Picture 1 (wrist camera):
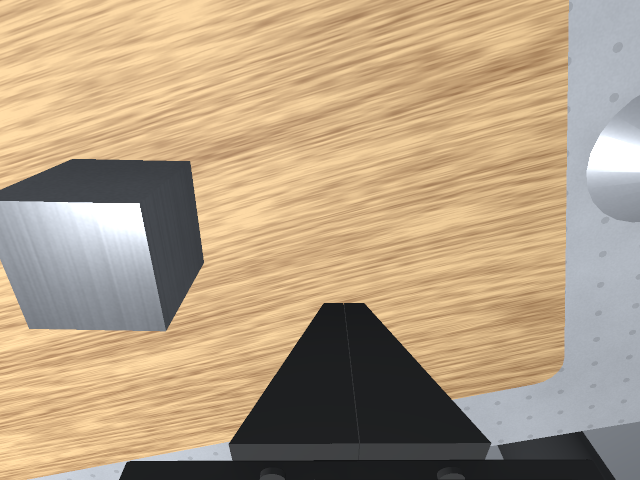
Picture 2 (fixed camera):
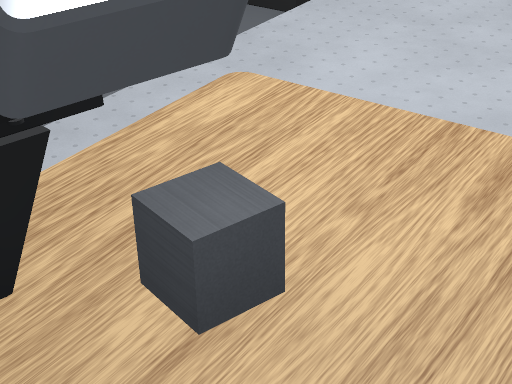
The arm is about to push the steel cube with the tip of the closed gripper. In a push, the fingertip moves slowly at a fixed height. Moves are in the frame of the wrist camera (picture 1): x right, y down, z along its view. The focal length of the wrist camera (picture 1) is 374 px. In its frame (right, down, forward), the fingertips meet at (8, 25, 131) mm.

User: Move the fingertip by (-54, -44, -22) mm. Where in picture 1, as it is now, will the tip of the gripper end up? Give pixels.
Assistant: (161, 172)

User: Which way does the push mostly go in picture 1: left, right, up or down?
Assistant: left

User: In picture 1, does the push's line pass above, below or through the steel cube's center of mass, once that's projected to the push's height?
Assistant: Above it

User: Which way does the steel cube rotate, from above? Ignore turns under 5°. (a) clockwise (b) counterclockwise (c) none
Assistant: b
